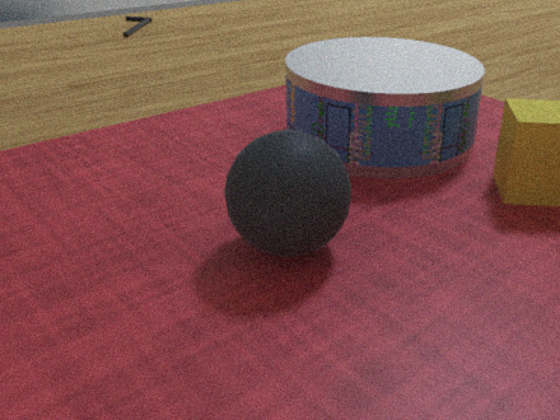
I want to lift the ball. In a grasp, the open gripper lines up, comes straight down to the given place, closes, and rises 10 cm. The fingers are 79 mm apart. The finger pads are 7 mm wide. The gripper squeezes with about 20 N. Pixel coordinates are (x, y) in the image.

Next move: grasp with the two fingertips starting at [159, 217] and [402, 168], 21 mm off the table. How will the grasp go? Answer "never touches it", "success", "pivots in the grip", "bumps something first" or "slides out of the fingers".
success
